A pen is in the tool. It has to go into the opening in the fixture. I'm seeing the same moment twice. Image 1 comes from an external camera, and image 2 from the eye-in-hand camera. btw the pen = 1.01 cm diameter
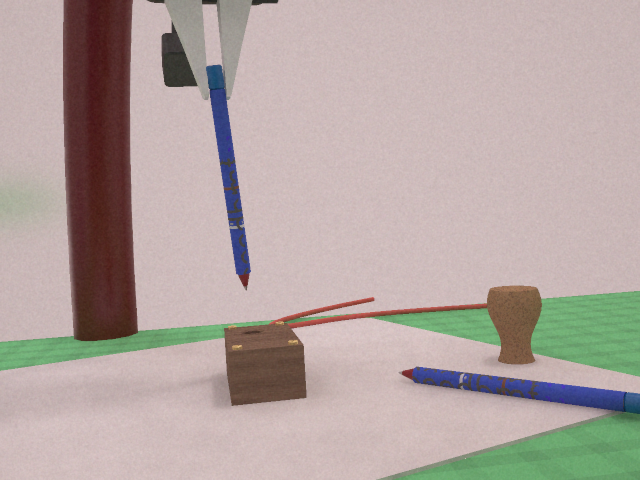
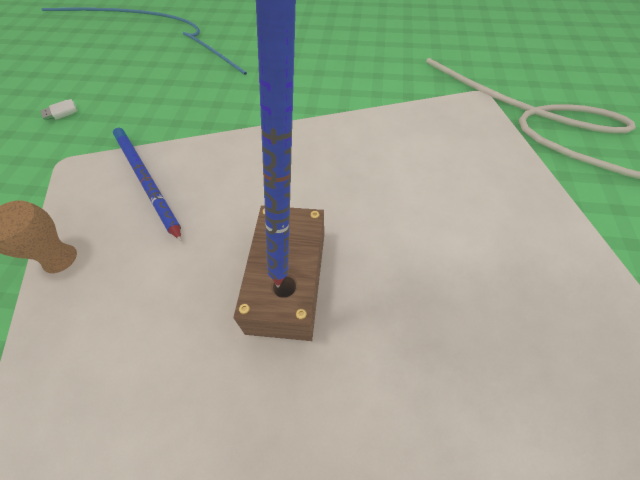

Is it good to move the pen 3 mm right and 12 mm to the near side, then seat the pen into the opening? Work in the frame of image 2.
Not yet. That move goes the wrong way. Swing the pen's rear end 9° left and 8° to the near side, pivoting on its lower end. Move the pen 3 mm right and 12 mm to the far side. Then slide it straight in.
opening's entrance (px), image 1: (252, 331)
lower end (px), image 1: (246, 290)
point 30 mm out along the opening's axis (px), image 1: (249, 286)
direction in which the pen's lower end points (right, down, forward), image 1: [0.11, 0.96, 0.25]
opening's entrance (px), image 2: (284, 285)
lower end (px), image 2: (278, 286)
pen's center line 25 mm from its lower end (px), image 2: (277, 254)
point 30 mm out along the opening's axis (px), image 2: (277, 261)
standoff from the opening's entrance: 26 mm
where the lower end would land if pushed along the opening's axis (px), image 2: (283, 305)
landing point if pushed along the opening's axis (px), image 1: (248, 328)
